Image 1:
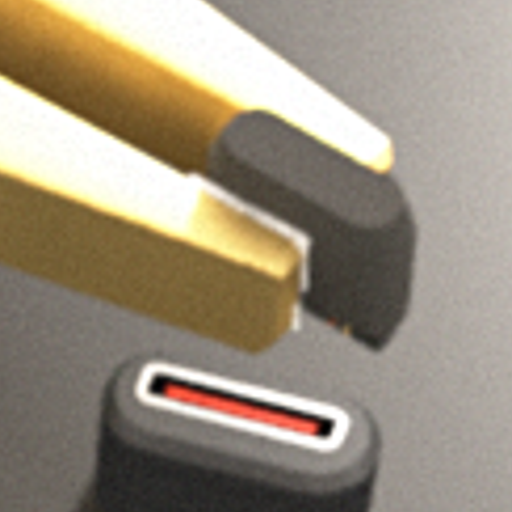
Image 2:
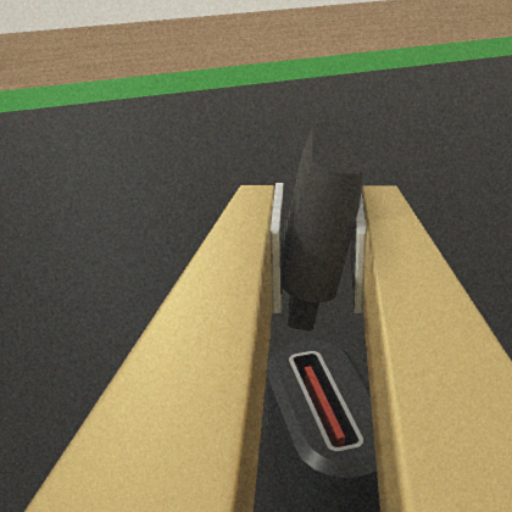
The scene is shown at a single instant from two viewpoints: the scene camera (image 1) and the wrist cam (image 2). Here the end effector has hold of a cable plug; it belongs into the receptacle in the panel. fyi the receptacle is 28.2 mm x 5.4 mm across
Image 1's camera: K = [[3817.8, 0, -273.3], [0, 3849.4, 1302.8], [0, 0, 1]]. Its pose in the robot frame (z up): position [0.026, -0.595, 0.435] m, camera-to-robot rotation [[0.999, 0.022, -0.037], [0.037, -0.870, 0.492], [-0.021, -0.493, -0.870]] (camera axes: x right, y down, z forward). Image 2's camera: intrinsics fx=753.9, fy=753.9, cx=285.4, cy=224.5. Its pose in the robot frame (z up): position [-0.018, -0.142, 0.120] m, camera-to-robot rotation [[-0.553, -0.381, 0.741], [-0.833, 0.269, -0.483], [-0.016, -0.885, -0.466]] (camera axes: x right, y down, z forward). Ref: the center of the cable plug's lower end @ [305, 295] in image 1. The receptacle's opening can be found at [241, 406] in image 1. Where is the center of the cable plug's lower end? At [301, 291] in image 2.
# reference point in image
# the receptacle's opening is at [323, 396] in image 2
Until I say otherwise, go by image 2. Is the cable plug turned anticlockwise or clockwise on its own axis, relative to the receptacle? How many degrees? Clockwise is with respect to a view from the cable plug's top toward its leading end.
18° clockwise
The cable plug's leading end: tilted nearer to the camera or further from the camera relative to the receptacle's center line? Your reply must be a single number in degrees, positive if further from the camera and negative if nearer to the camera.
-3
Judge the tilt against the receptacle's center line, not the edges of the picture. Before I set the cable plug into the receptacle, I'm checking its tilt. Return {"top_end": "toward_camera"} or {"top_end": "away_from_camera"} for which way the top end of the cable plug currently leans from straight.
{"top_end": "away_from_camera"}
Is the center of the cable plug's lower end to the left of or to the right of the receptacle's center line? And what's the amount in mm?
4.4 mm left
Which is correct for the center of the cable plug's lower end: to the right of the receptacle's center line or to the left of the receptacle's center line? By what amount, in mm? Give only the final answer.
4.4 mm left
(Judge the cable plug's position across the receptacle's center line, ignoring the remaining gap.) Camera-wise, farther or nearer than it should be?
Farther
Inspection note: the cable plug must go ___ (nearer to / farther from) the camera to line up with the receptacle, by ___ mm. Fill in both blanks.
Nearer to, 5.3 mm
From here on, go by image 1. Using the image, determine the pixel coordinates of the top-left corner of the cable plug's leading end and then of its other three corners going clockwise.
[233, 235], [398, 330], [379, 355], [214, 259]
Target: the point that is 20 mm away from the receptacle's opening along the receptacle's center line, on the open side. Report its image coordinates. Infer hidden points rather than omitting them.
[255, 305]
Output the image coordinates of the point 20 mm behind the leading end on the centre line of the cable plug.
[311, 211]
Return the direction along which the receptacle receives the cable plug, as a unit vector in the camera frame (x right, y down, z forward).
[0.02, 0.49, 0.87]
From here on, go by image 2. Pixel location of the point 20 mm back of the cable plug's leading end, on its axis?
[323, 198]
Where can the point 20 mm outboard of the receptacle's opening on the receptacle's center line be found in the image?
[324, 314]
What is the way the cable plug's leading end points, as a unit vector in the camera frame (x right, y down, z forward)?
[-0.20, 0.89, 0.42]
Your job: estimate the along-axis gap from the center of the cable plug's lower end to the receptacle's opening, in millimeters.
21.6
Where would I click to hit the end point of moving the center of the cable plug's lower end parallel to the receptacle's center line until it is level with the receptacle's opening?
[301, 379]
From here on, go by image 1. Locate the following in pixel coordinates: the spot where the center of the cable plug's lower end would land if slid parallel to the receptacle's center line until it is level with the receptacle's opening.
[289, 404]
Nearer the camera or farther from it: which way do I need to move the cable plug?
Nearer the camera.
